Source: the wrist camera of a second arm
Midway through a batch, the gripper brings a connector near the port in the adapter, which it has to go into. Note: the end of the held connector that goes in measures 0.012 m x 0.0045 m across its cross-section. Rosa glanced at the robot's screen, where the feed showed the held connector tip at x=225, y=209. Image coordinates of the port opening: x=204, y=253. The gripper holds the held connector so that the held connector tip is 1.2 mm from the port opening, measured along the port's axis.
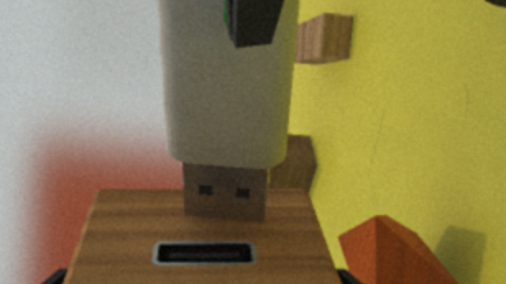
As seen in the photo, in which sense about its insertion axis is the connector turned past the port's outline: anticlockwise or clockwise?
clockwise
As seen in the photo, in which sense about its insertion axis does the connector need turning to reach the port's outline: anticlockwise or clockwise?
anticlockwise
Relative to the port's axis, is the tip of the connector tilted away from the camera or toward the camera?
away
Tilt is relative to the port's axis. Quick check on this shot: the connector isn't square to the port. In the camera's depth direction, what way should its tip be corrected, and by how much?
Toward the camera, 18°
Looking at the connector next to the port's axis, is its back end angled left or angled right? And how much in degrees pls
0°
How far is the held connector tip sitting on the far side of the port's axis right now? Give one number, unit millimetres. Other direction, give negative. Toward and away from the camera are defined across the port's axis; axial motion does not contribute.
11
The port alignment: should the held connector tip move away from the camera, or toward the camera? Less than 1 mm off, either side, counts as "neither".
toward
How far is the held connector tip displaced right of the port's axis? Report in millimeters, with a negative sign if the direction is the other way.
3
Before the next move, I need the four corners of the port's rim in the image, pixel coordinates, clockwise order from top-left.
x=158, y=243, x=250, y=243, x=253, y=262, x=156, y=262
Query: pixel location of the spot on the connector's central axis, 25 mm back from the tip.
x=228, y=65
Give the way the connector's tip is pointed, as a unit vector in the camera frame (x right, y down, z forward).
[0.01, 0.75, 0.66]
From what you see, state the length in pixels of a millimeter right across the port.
7.4
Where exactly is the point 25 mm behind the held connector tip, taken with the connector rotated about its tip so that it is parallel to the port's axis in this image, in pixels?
x=228, y=42
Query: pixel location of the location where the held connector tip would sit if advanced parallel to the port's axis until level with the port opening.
x=225, y=217
